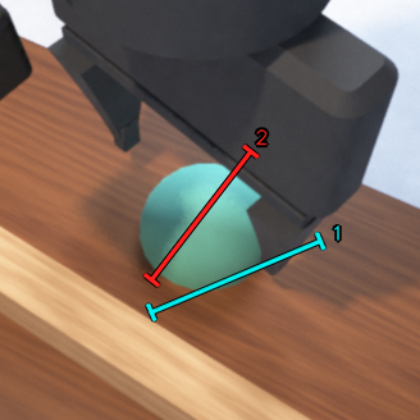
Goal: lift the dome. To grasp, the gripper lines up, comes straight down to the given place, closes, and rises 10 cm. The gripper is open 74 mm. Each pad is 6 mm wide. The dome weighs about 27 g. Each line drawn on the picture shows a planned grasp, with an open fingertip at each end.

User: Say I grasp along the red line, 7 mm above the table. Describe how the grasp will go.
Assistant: It's held firmly, and lifts cleanly.
